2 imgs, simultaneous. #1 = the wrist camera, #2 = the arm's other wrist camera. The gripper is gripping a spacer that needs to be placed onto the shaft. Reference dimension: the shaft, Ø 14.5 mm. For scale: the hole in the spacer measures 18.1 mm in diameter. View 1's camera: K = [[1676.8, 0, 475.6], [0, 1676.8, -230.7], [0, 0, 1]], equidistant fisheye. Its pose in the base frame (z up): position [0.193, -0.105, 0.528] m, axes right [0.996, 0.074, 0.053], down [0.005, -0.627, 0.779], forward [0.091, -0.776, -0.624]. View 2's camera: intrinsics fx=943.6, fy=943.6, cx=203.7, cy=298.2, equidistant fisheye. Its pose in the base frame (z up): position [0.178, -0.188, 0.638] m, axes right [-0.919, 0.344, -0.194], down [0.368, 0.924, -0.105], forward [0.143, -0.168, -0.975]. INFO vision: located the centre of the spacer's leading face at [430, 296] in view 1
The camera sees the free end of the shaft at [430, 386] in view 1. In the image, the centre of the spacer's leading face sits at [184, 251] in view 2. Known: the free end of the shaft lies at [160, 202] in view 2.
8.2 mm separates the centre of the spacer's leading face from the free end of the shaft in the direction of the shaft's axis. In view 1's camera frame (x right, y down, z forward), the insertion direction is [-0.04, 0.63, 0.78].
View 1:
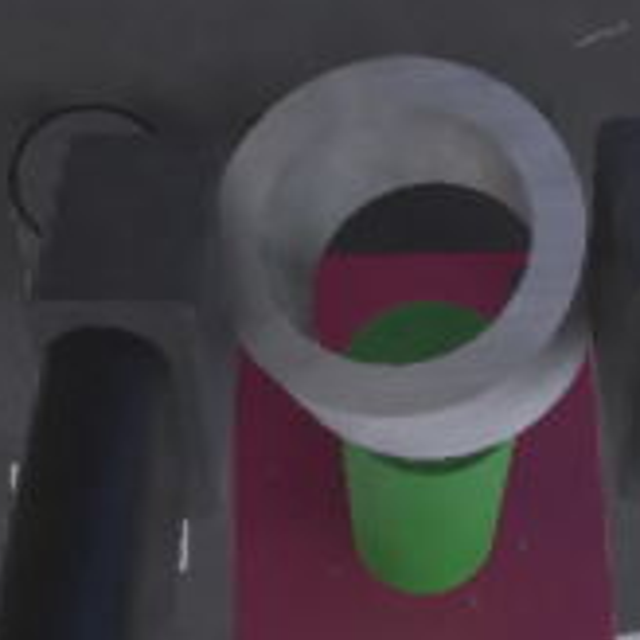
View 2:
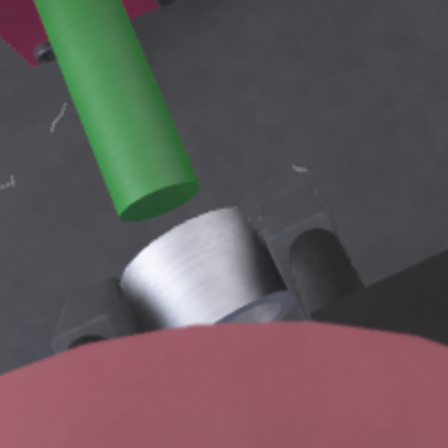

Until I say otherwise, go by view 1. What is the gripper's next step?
Tilt the spacer's back end 9 degrees right and 6 degrees away from the camera, pivoting on its leading end. Shift the spacer 4.5 mm toward the camera. Then slide it straight on.
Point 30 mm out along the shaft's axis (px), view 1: [437, 239]
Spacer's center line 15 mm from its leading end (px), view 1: [398, 239]
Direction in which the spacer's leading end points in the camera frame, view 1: [0.11, 0.54, 0.84]
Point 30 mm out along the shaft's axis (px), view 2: [229, 369]
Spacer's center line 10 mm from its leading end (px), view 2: [213, 300]
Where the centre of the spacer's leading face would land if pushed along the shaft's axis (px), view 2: [166, 208]
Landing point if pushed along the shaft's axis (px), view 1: [428, 332]

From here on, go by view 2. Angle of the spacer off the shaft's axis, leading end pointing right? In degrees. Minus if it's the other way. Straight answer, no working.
-8

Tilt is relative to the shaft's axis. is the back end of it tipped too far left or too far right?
right
